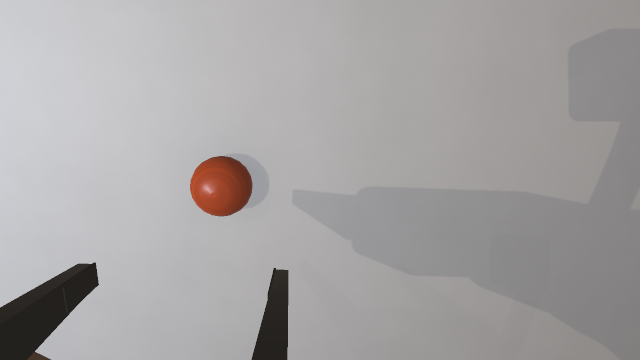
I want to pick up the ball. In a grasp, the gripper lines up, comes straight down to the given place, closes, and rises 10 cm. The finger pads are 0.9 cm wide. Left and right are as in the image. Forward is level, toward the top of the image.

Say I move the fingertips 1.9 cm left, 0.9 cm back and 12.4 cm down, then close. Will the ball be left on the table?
Yes.

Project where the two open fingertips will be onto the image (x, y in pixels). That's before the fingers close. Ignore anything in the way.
(174, 194) and (267, 197)

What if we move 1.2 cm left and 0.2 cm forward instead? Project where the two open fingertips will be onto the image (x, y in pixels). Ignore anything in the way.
(63, 268) and (240, 274)

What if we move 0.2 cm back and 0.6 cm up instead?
(88, 287) and (271, 292)

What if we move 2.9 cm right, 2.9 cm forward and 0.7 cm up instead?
(161, 205) and (358, 211)
